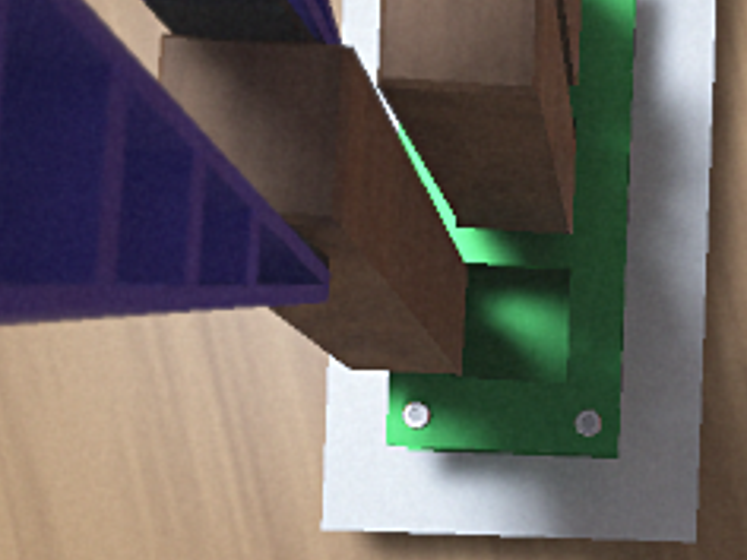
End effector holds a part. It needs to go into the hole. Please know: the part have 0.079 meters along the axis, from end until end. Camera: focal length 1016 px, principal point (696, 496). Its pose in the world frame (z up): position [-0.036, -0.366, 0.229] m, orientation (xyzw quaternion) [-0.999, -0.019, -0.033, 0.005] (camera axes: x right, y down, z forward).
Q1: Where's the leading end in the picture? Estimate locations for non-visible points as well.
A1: (409, 318)
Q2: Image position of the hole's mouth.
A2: (510, 322)
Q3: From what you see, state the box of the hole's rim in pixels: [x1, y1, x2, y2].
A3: [449, 261, 570, 382]
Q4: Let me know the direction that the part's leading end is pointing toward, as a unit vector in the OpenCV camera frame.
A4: [-0.07, 0.08, 0.99]
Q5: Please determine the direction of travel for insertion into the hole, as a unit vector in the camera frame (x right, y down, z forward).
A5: [-0.07, 0.01, 1.00]
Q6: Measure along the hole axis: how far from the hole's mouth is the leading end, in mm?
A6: Hard to tell from nearly end-on: about 0 to 4 mm. A side view would help.
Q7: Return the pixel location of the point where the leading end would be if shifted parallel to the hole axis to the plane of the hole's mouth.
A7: (410, 319)
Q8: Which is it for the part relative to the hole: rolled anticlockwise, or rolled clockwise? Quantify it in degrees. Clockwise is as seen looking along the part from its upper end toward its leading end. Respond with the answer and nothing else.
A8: 0 degrees
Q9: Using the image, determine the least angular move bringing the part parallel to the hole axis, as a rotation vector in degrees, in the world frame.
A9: [4, 0, 0]
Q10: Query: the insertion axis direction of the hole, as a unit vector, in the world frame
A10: [0.00, 0.00, -1.00]
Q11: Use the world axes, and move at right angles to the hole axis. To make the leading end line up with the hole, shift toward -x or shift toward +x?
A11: +x
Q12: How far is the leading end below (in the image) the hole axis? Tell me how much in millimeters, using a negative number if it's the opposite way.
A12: -0.3
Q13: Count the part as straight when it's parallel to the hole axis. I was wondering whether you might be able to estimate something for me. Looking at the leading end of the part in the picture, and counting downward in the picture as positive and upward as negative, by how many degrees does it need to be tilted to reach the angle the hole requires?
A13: -4°
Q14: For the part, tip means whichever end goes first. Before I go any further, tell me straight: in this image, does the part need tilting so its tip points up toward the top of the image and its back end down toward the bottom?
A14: Yes
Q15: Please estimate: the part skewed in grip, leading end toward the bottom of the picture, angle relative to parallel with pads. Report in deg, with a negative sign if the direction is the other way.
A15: 1
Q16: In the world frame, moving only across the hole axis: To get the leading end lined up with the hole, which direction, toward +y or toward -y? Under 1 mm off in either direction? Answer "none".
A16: none
